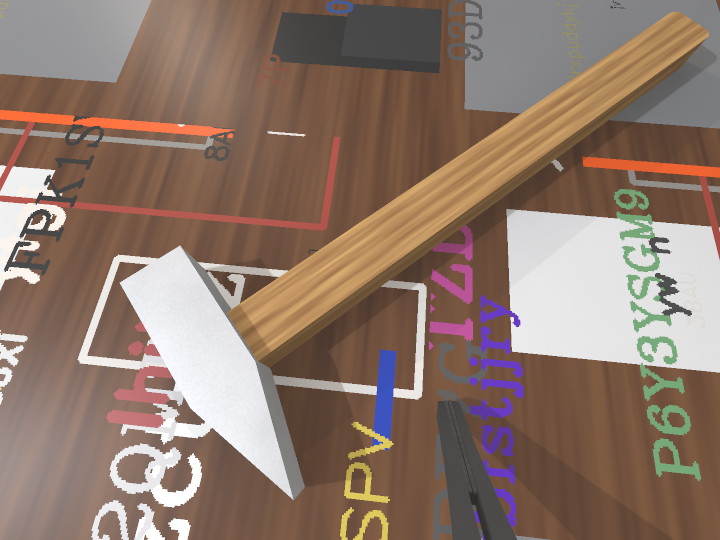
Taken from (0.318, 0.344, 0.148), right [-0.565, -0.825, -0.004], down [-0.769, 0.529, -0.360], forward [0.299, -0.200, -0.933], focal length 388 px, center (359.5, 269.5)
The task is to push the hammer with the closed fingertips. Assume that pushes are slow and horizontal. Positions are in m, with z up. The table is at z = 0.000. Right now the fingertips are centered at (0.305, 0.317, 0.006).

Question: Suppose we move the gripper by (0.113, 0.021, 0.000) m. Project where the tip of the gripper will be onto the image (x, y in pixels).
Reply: (239, 201)

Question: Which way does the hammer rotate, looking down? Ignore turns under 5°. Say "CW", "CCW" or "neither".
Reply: CCW

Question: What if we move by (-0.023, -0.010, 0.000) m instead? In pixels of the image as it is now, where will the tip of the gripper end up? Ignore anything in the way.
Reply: (513, 449)

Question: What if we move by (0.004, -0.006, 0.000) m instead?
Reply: (453, 387)
